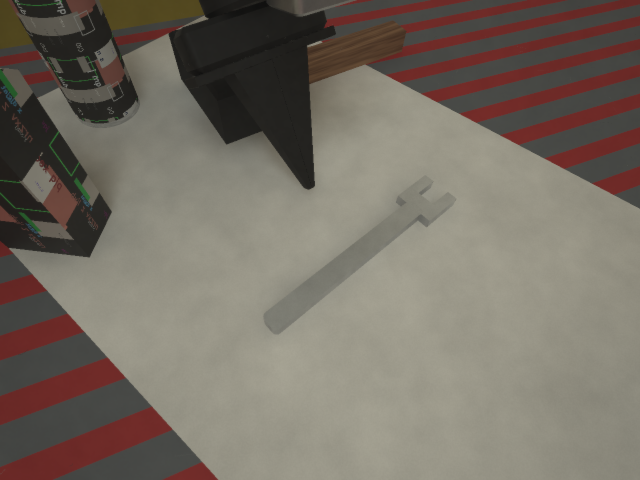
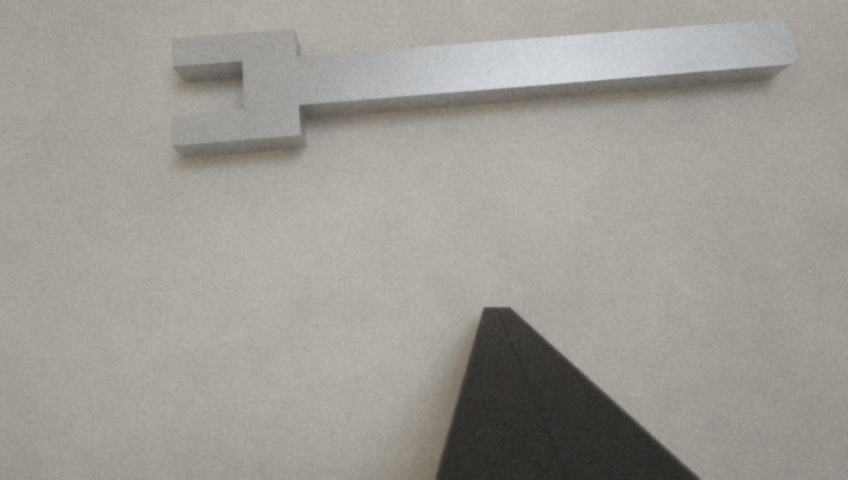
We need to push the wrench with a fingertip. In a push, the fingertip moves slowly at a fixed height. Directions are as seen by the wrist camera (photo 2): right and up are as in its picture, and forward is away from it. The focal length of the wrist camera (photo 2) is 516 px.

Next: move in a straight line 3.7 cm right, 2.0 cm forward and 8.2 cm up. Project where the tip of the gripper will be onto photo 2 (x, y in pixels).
(614, 18)

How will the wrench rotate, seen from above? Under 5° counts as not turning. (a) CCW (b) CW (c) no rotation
a
